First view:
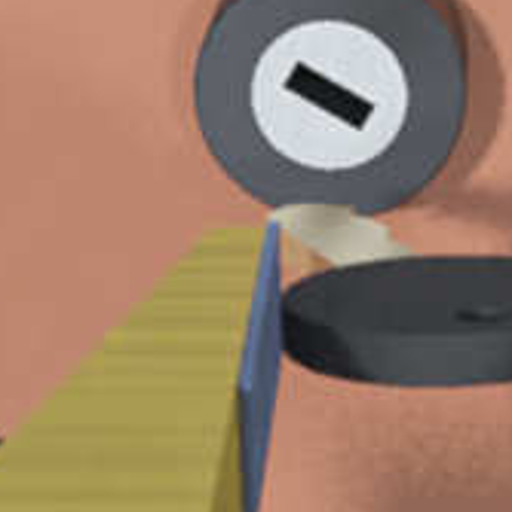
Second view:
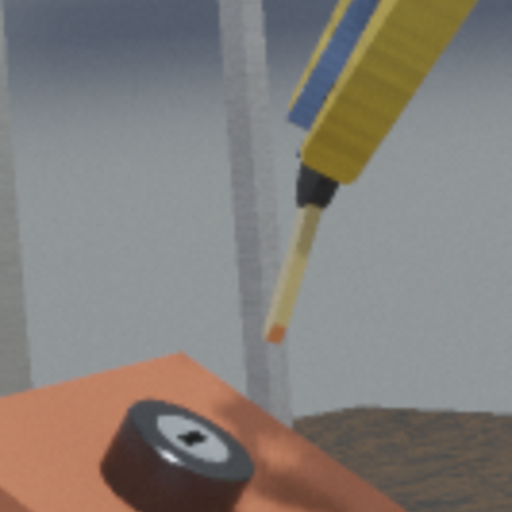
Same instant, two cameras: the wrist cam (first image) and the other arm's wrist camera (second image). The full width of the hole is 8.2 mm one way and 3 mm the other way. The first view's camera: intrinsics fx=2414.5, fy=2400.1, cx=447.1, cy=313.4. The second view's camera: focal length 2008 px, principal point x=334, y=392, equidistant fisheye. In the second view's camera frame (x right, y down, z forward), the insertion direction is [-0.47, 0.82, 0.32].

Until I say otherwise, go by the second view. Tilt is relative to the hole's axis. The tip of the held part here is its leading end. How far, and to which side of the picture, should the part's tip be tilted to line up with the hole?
13° to the left
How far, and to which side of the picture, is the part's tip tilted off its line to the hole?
13° to the right
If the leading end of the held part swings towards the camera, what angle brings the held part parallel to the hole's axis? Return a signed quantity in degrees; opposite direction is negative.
-19
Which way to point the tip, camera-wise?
Away from the camera.
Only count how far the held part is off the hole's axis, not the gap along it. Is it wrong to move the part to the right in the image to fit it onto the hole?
Yes
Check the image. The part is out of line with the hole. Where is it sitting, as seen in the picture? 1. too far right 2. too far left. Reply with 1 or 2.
1
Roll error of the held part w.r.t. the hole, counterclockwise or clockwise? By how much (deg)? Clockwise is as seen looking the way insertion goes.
31 degrees counterclockwise
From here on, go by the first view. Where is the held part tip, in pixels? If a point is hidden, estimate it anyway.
x=301, y=220
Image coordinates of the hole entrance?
x=329, y=96
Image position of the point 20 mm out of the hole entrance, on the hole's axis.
x=313, y=169
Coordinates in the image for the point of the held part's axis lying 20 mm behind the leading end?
x=379, y=271
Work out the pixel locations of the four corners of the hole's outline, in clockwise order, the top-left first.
x=297, y=59, x=377, y=105, x=360, y=132, x=281, y=86
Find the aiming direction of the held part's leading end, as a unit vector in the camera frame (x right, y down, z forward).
[-0.35, -0.23, 0.91]
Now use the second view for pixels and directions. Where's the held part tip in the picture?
x=271, y=342
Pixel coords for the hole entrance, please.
x=192, y=438
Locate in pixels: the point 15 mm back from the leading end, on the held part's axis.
x=296, y=257
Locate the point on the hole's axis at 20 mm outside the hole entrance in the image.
x=245, y=341
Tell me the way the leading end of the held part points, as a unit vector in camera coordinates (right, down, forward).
[-0.28, 0.96, -0.01]
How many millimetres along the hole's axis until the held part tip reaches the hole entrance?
22.1 mm
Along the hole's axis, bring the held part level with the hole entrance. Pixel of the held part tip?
x=211, y=448
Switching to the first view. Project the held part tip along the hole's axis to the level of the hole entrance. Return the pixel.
x=320, y=134
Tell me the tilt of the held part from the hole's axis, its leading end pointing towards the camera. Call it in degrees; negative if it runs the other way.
-13
